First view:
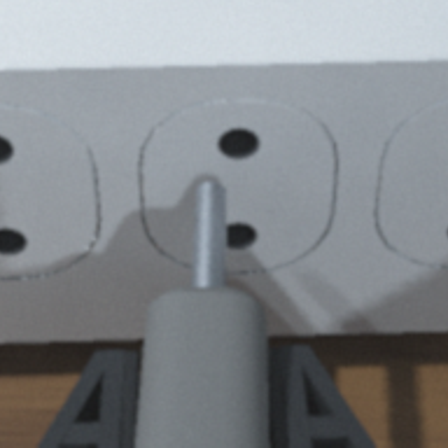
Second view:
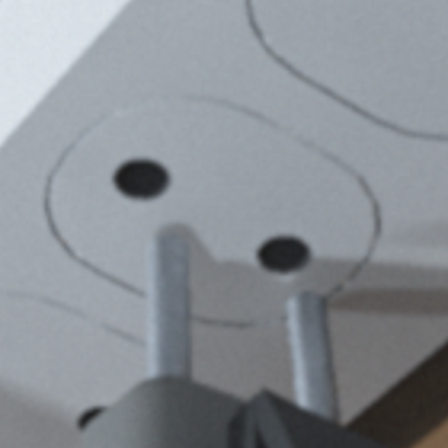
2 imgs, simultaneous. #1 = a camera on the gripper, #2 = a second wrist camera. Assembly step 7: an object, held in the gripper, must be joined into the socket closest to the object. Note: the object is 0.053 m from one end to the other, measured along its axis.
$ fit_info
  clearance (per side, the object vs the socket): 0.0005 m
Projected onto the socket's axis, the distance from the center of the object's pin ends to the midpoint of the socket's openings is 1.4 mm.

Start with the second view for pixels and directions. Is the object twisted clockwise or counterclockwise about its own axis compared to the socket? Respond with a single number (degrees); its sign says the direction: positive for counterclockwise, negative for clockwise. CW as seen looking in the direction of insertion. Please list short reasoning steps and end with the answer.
Across its leading end, its midline runs from (151, 237) to (320, 306)
Matched to the socket, that would run from (151, 237) to (320, 306)
So it's rolled about 0°
Answer: 0

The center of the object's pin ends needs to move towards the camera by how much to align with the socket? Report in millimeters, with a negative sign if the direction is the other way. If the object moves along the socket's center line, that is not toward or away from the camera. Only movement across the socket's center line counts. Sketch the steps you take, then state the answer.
The second view: leading end at (238, 273), socket at (214, 218)
The first view: leading end at (212, 229), socket at (238, 191)
Let g be the gap along the axis, d the offset away from the second view's camera, and s the offset to the right in the second view
s ≈ 2.6 mm
In the second view it looks 5.7 mm out along the axis: 0.73 g + 0.69 d - 0.01 s = 5.7
In the first view it looks -4.3 mm across the axis (right is positive): -0.83 d + 0.56 s = -4.3
Solving: g = 1.3 mm, d = 6.9 mm
Answer: 6.9

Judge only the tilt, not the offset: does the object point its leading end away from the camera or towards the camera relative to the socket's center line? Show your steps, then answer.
If it were straight, the object would be seen about 49° from end-on
It's seen about 55° from end-on
Its tail end leans 55 - 49 = 6° away from the camera, so its leading end points towards the camera
Answer: towards
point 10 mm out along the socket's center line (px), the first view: (242, 246)
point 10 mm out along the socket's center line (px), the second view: (213, 293)
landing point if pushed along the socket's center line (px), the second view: (238, 263)
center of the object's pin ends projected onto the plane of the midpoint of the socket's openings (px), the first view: (211, 221)

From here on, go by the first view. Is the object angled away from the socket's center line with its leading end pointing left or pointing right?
right

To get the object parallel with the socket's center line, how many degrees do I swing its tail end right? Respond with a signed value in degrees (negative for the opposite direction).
3
